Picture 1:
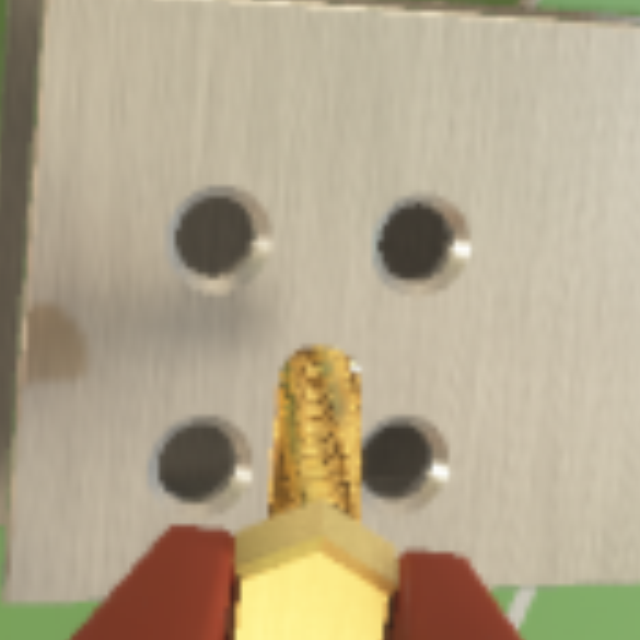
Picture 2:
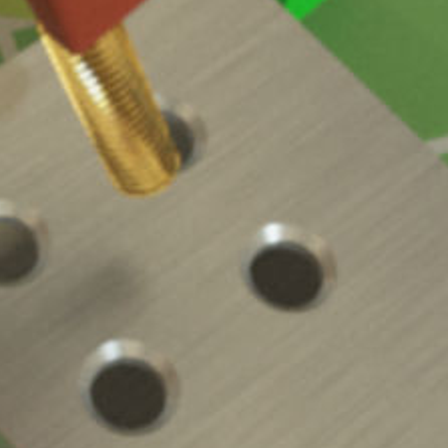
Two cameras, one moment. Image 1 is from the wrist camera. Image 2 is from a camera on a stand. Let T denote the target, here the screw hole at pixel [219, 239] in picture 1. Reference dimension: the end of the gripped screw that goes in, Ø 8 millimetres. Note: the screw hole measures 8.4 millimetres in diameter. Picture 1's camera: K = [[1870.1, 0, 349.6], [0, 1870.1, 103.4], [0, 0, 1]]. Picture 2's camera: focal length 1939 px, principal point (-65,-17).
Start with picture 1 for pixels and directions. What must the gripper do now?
Swing the gripped screw's rear end 18 degrees right and 11 degrees up in the image, pivoting on its tip. Shift the gripped screw 6.3 mm left and 11.5 mm up in the image. Then push it straight in.
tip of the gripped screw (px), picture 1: (319,380)
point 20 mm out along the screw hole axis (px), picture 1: (273,282)
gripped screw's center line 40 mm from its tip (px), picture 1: (310,622)
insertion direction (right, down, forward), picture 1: [-0.31, -0.12, 0.94]
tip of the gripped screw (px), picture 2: (144,168)
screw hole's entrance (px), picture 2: (160,134)
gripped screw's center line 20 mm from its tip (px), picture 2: (95,57)
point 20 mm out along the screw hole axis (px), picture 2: (182,38)
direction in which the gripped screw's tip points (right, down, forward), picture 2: [0.32, 0.62, 0.71]
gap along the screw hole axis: 13.5 mm
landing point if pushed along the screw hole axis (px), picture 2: (131,229)
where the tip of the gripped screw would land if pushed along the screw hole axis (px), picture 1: (280,346)
